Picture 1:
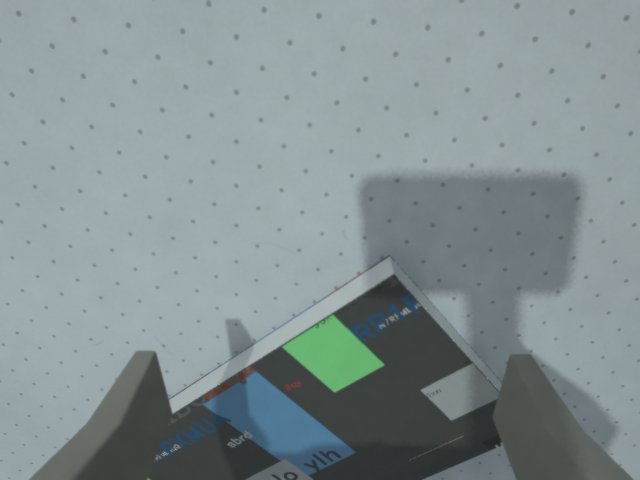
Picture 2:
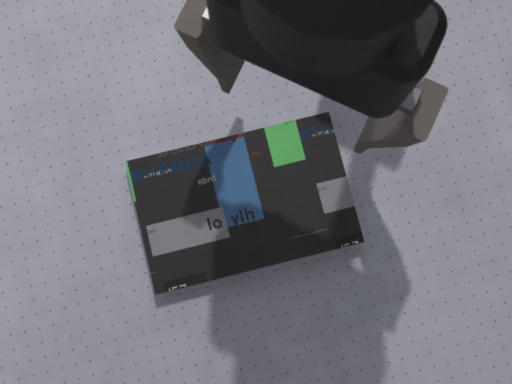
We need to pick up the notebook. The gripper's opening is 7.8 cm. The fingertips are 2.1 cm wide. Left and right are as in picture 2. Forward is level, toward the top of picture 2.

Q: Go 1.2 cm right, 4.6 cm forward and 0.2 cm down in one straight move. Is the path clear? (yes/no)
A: yes
